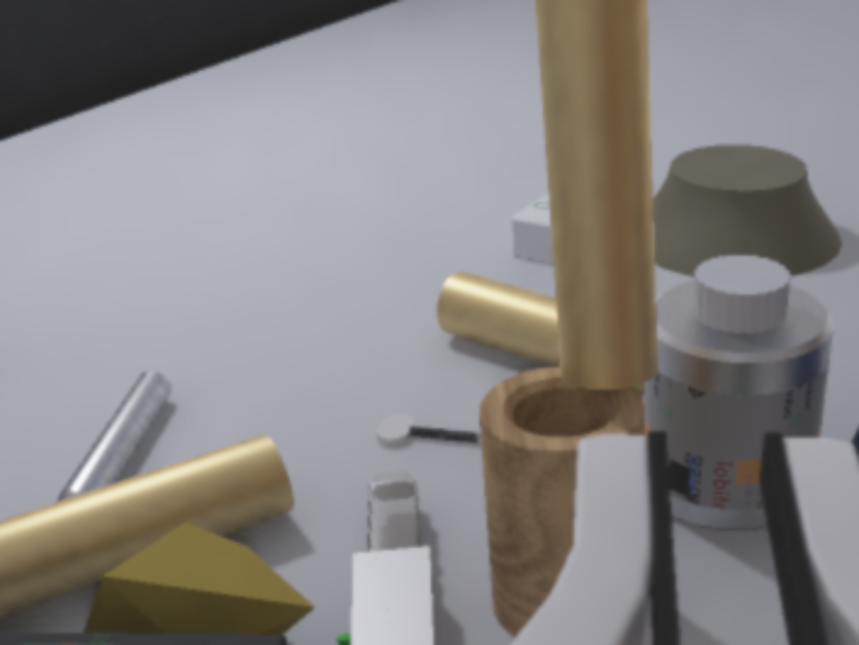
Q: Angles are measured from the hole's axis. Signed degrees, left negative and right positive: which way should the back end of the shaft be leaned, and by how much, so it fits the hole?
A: +3°
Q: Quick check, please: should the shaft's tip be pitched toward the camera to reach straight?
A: No
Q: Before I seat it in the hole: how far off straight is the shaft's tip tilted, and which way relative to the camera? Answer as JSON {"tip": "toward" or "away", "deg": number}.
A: {"tip": "toward", "deg": 8}
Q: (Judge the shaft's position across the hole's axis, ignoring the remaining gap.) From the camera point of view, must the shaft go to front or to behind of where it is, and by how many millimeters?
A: To front, 11 mm
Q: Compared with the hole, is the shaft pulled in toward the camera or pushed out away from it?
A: Pushed out
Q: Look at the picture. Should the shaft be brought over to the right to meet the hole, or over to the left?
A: left
